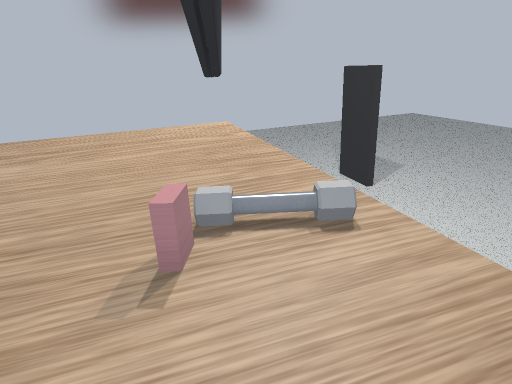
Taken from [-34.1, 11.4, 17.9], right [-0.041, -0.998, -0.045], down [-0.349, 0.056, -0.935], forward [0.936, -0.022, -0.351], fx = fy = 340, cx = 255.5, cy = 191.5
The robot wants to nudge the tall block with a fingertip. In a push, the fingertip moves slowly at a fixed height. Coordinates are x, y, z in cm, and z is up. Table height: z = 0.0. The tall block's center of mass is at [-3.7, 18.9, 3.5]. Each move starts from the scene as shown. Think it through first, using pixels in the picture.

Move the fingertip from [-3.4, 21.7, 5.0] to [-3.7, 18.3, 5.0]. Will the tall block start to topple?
Center of mass: [173, 225]
Path: [143, 211] to [177, 211]
The push is 5.0 cm up, and the edge of the base is 1.1 cm past the center of mass.
Tipping takes table friction over about 0.2, and most tables have more.
Answer: Yes.

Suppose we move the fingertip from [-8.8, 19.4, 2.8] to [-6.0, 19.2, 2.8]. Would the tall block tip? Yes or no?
Center of mass: [173, 225]
Path: [157, 259] to [167, 243]
The push is 2.8 cm up, and the edge of the base is 2.6 cm past the center of mass.
Tipping takes table friction over about 0.9, and most tables have less.
Answer: No
